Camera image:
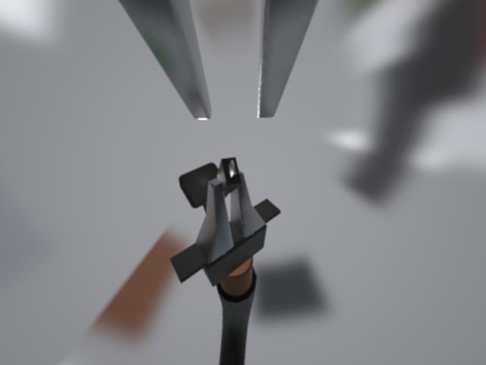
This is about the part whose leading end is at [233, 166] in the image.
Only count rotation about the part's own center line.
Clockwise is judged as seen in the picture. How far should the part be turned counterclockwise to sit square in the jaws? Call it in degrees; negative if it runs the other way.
18
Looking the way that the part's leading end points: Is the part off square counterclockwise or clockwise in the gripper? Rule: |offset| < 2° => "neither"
counterclockwise
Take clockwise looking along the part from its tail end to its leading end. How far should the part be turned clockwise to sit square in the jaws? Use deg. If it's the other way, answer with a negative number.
18
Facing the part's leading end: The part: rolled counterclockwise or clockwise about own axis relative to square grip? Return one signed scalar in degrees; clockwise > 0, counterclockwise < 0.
18
